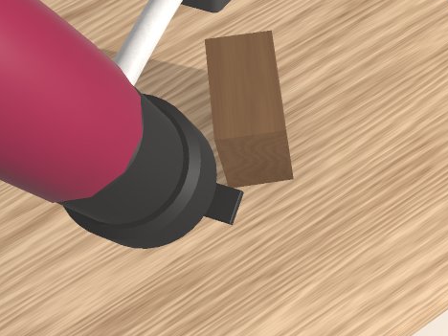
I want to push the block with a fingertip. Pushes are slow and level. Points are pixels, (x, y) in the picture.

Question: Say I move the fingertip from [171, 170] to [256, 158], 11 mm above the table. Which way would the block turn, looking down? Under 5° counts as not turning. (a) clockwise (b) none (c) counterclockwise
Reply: c

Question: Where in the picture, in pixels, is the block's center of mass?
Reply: [249, 110]

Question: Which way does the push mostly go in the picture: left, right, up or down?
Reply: right
